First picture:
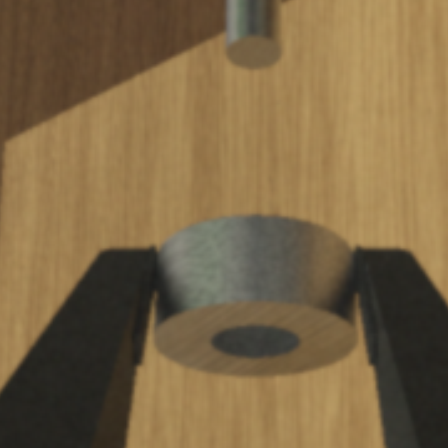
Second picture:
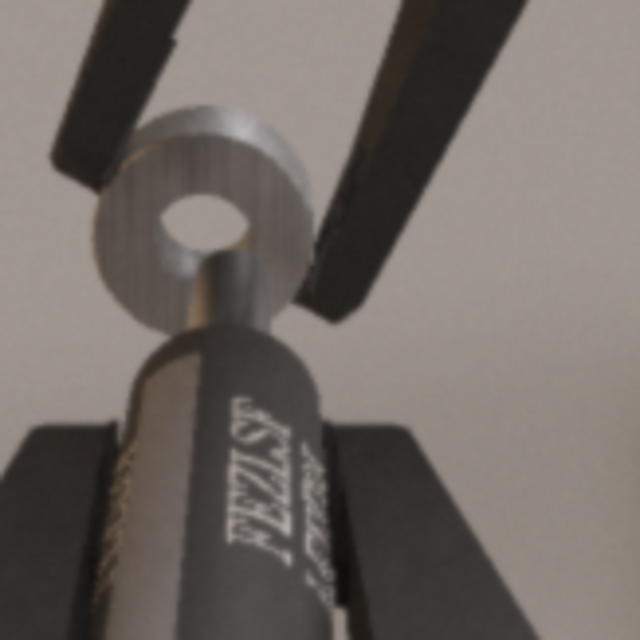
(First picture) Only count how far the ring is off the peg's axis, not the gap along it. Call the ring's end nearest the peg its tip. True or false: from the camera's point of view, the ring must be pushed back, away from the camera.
False

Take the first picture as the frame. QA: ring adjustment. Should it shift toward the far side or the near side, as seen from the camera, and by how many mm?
Near side, 6.7 mm

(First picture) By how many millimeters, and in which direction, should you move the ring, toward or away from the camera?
6.7 mm toward the camera
